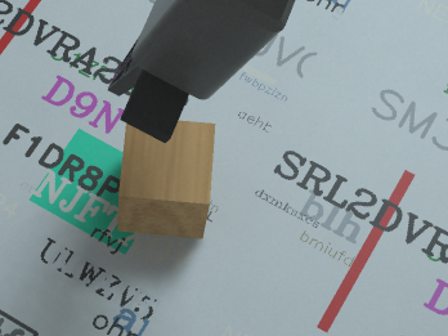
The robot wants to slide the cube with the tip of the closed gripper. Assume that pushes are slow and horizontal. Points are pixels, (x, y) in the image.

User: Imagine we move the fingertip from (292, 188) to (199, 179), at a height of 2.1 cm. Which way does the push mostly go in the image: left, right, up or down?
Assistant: left

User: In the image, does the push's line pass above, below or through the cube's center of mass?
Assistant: Through it

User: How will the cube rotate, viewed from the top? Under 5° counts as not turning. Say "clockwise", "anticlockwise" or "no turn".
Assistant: no turn
